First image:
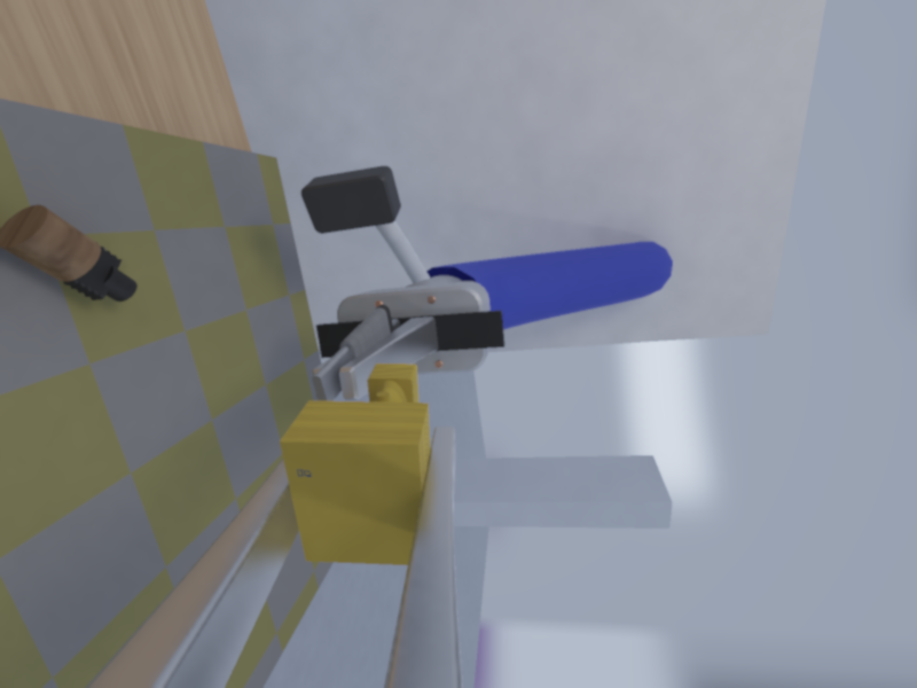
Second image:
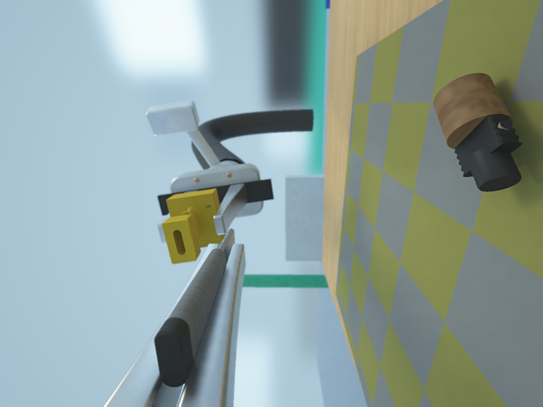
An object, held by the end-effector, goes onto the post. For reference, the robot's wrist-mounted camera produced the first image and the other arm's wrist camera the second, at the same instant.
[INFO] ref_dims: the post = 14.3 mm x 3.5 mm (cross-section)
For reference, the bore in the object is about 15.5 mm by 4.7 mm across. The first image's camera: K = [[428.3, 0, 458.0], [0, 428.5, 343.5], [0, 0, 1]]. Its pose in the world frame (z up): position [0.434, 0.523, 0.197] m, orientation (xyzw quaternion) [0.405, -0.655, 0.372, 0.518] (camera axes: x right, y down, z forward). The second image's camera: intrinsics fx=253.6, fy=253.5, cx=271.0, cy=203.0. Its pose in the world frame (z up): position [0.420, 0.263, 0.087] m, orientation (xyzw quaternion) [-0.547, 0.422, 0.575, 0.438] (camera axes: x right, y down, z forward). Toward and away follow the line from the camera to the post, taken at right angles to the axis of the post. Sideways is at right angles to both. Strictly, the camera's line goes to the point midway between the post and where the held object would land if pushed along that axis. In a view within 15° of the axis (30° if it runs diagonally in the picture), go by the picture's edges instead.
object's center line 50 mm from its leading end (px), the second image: [199, 216]
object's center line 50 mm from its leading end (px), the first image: [361, 497]
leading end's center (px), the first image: [398, 395]
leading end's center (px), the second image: [179, 242]
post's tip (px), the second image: [231, 240]
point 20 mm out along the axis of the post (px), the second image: [238, 227]
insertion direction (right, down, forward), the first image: [0.16, -0.40, 0.91]
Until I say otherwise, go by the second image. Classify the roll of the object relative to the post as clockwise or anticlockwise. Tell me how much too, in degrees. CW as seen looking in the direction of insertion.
clockwise, 7°
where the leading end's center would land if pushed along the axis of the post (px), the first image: [399, 393]
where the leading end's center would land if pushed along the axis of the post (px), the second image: [178, 243]
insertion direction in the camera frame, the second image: [-0.05, 0.26, -0.96]
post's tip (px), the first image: [320, 392]
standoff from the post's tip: 0.9 mm
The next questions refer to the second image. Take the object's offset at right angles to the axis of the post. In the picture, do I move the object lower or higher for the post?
Move it higher in the picture.
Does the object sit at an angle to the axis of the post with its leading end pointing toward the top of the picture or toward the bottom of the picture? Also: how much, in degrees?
up, 1°
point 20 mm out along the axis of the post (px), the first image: [293, 423]
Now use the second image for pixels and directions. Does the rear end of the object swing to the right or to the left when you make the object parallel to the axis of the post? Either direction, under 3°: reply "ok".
right
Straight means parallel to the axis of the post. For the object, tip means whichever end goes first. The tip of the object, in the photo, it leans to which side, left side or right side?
right
